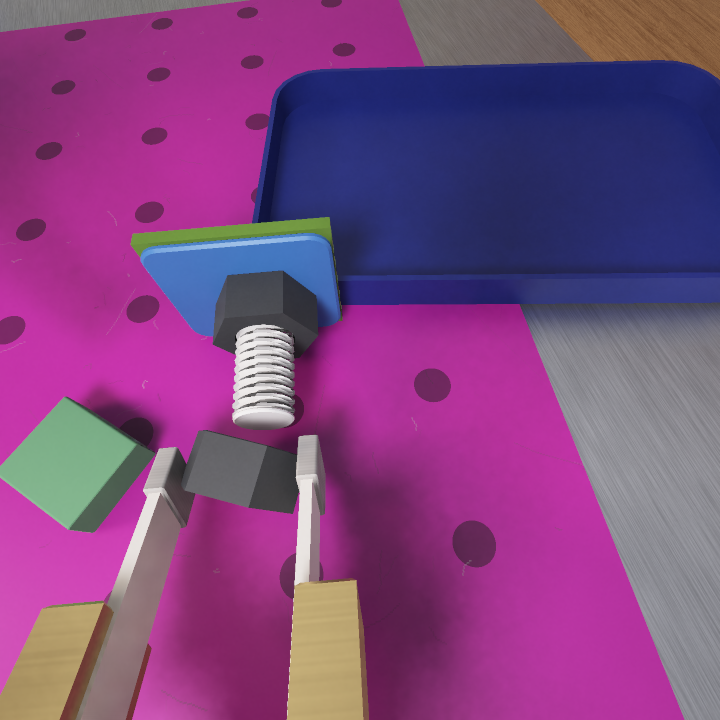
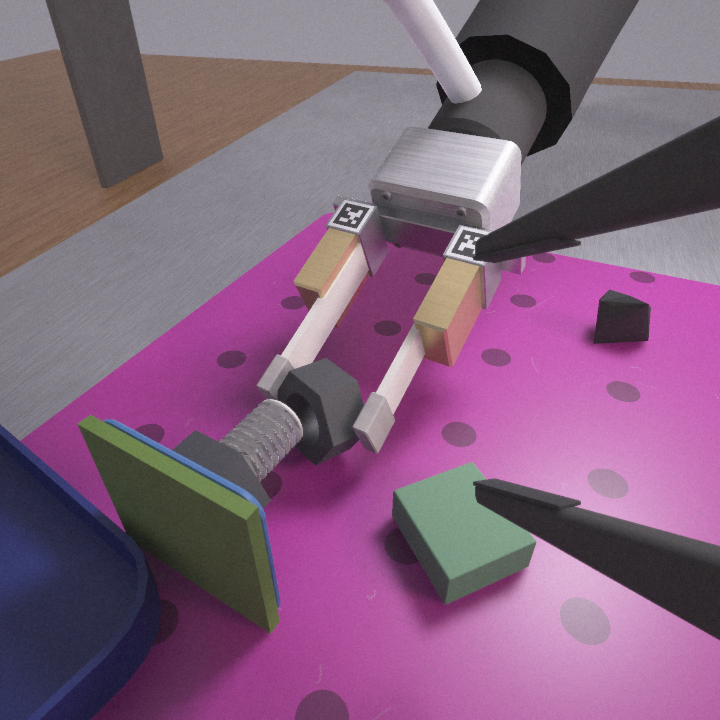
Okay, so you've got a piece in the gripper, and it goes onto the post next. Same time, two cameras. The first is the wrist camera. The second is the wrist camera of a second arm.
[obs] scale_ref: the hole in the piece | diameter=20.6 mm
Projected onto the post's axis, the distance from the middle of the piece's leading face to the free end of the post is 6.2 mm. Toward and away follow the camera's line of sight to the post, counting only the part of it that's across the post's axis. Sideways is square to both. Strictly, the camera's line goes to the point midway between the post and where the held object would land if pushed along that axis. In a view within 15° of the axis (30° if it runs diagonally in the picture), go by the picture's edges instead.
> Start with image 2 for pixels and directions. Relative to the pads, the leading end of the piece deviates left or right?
Left
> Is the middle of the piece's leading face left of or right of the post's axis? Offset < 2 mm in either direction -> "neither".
Right
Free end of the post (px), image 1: (263,421)
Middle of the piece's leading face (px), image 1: (252,443)
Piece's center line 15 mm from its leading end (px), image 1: (237,491)
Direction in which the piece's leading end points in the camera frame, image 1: [0.24, -0.93, 0.28]
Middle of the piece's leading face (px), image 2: (302,419)
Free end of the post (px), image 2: (282,420)
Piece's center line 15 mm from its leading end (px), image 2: (334,405)
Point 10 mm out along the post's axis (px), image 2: (298,404)
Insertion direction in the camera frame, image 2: [-0.52, 0.52, -0.67]
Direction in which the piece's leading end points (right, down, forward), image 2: [-0.76, 0.28, -0.58]
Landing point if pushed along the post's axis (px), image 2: (291,429)
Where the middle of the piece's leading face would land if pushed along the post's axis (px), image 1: (253,425)
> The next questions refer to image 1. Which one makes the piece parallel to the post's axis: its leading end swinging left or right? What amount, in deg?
Left, 16 degrees
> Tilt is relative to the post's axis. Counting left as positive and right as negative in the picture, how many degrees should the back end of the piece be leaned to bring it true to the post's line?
-16°
